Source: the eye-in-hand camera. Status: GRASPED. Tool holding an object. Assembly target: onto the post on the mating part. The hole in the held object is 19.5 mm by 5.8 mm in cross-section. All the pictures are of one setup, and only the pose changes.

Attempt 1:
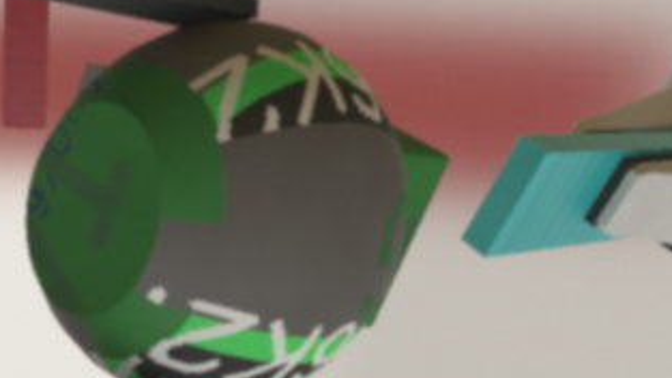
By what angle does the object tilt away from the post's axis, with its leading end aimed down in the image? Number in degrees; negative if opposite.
4.8
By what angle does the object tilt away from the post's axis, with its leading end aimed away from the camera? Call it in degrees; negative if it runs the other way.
3.2
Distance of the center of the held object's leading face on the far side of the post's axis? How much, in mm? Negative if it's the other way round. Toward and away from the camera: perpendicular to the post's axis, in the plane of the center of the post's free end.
4.7
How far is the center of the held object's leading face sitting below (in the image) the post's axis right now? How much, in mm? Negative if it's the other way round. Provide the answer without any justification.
2.3
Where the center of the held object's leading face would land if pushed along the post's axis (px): [476, 215]
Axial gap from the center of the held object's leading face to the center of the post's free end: 24.9 mm

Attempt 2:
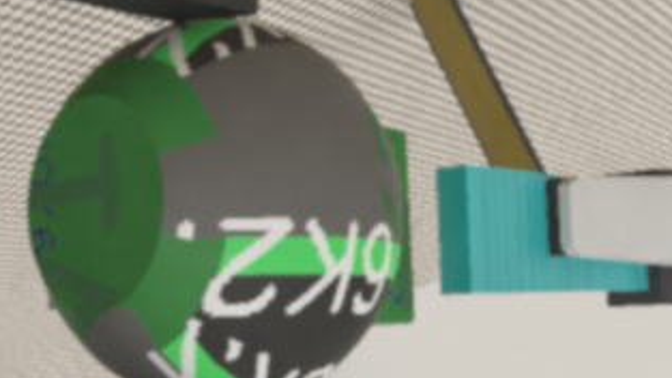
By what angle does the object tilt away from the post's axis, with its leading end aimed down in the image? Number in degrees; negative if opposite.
1.6
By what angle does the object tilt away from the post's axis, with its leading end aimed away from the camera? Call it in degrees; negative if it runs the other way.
1.1
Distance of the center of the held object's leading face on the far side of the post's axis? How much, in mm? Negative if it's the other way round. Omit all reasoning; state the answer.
4.2
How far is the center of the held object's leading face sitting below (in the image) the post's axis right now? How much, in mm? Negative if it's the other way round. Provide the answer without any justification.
0.6
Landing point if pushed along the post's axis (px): [428, 233]
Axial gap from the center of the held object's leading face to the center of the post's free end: 14.7 mm
